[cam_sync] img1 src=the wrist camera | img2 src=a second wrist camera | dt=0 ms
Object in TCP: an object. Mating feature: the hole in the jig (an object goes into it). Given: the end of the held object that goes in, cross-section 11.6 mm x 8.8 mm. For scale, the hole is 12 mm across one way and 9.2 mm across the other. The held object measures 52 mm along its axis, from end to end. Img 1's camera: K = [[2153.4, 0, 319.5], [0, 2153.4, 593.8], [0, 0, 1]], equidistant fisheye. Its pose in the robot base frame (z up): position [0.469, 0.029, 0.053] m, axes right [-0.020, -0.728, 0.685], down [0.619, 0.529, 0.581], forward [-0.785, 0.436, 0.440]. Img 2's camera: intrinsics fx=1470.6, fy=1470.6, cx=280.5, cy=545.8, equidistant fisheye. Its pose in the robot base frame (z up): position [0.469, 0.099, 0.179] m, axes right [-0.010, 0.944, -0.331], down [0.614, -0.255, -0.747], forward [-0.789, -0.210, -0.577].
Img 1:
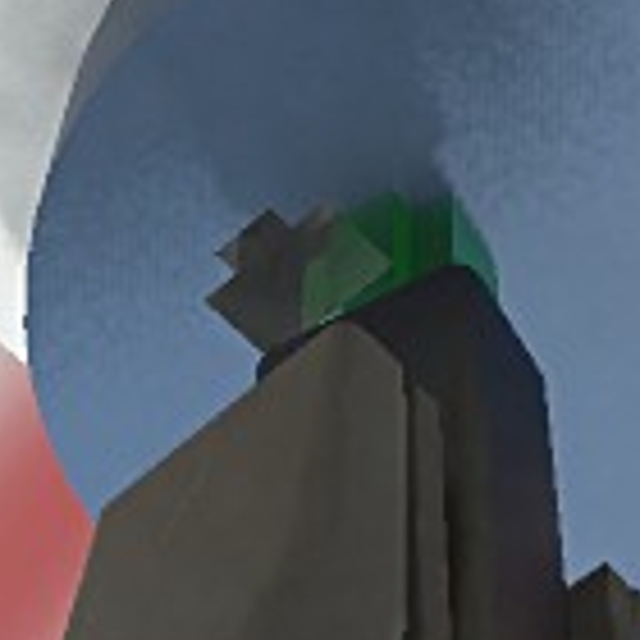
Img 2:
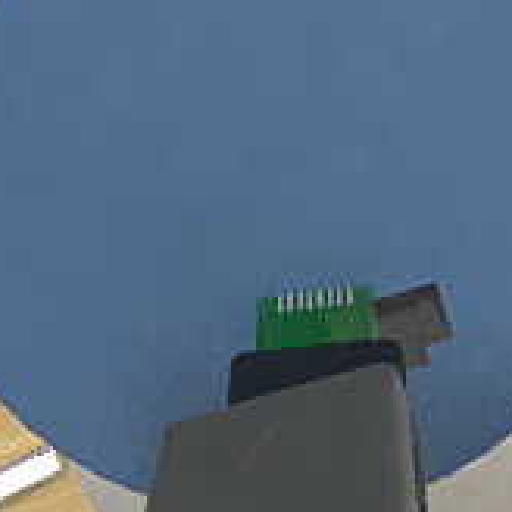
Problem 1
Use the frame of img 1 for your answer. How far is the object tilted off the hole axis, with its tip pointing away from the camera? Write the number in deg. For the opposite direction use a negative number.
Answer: 1

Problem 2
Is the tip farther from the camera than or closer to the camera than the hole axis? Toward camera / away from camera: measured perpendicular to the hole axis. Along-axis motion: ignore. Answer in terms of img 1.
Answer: Closer

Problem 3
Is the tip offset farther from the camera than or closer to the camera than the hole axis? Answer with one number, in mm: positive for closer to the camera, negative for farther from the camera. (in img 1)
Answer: 2.0

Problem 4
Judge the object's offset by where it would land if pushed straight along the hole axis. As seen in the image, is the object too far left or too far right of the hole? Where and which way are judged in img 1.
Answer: Too far right

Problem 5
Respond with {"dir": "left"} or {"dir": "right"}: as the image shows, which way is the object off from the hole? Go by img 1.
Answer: {"dir": "right"}

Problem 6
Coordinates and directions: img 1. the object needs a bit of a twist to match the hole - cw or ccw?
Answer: ccw
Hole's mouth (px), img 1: (298, 282)
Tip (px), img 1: (401, 261)
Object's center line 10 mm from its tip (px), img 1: (401, 334)
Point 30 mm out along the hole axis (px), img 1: (283, 534)
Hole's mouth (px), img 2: (389, 326)
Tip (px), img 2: (318, 316)
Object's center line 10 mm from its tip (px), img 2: (319, 367)
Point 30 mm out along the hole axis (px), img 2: (407, 496)
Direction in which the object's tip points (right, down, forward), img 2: [0.00, -0.62, 0.78]
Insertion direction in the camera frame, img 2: [0.01, -0.61, 0.79]
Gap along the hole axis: 0.2 mm
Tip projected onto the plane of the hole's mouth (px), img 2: (318, 315)
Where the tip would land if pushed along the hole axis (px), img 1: (401, 260)
